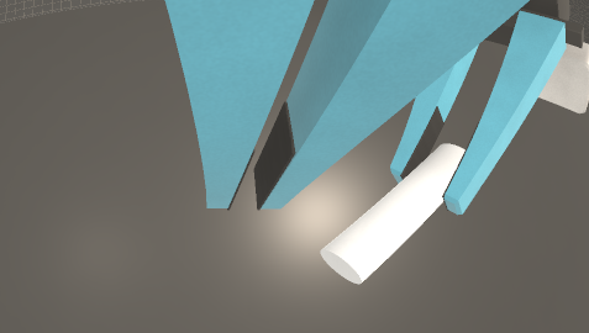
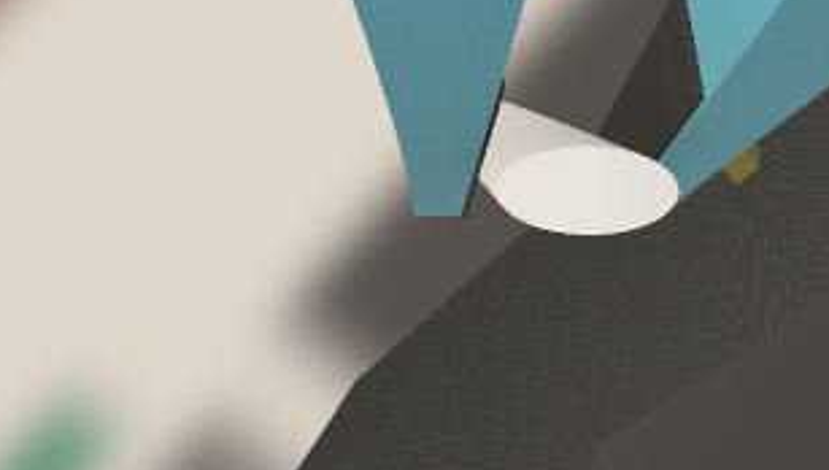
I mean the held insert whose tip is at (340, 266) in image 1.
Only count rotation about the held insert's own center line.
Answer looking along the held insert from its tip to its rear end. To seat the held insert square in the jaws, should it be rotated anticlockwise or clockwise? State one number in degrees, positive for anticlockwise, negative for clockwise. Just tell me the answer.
0
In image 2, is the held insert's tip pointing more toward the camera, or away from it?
Away
